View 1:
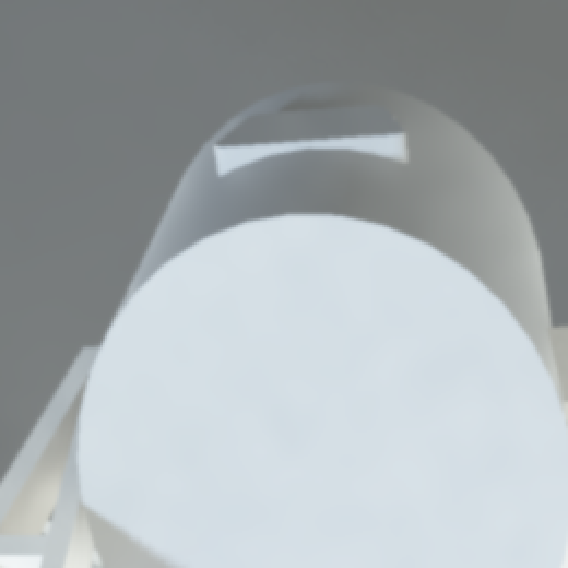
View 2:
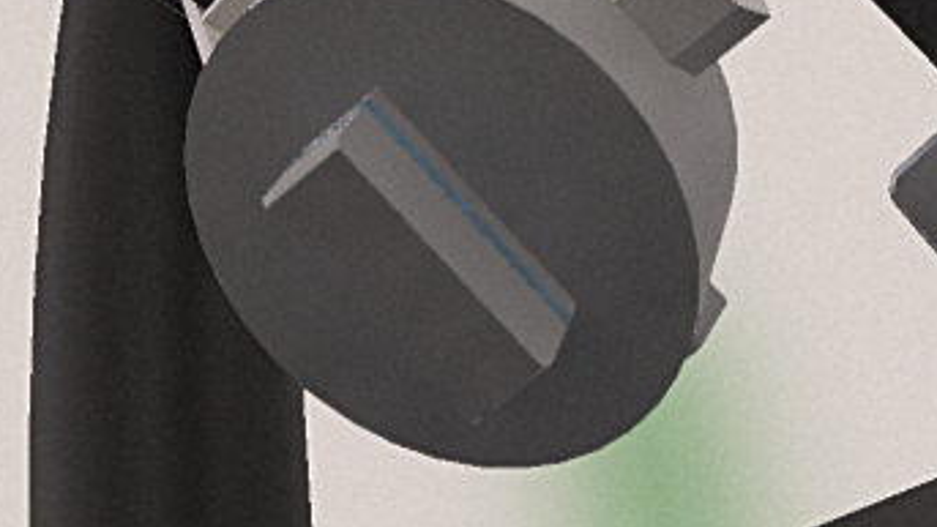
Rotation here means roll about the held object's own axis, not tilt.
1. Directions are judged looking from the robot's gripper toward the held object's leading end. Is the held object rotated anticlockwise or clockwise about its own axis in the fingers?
anticlockwise

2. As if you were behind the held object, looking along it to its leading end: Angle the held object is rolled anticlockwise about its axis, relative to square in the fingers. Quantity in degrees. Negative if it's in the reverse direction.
6

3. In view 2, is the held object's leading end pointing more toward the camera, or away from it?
toward

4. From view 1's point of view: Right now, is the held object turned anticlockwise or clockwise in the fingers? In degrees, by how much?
anticlockwise, 6 degrees

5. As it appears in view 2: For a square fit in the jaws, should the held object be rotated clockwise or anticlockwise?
anticlockwise
